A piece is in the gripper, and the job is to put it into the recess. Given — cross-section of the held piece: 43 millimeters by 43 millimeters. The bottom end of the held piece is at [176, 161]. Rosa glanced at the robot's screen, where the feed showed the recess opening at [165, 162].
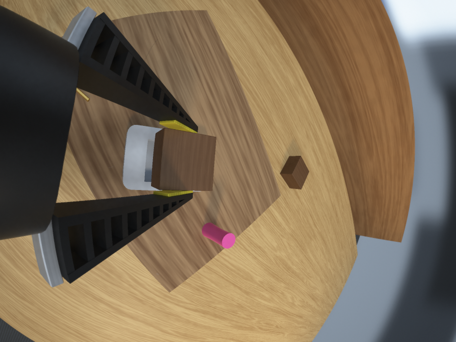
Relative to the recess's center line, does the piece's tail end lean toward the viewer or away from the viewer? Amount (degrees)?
0°
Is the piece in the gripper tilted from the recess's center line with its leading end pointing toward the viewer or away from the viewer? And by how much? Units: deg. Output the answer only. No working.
0°
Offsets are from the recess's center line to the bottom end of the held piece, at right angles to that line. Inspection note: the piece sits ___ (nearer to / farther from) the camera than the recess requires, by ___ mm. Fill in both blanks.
Nearer to, 2.6 mm
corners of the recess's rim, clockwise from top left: [148, 139], [186, 144], [183, 183], [144, 181]
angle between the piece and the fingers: 50°
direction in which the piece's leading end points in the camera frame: [-0.60, -0.03, 0.80]
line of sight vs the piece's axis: 20°
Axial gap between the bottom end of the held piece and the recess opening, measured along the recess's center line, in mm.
Unclear from this far: probably 25 to 46 mm. A closer look would settle it.
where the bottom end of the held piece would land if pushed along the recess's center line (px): [163, 162]
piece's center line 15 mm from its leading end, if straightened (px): [183, 161]
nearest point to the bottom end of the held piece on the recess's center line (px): [179, 161]
